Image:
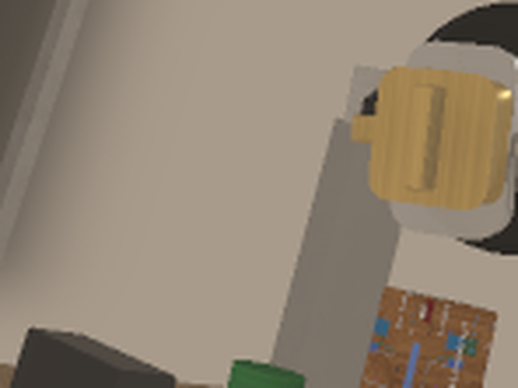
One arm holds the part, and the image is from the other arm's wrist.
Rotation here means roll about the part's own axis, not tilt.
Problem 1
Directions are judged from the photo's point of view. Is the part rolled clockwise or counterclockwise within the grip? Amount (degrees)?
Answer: counterclockwise, 6°
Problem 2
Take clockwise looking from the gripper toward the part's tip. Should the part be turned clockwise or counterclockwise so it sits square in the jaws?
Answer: counterclockwise
